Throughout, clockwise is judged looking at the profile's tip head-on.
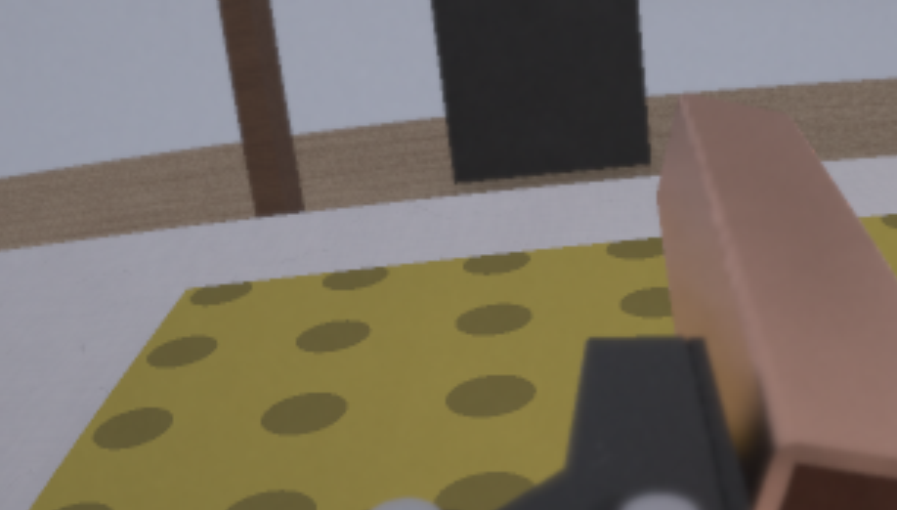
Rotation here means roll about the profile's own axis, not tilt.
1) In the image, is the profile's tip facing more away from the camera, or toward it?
Away

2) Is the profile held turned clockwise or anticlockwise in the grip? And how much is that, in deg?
Anticlockwise, 11.4°

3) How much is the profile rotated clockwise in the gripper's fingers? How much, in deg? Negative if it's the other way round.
-11.4
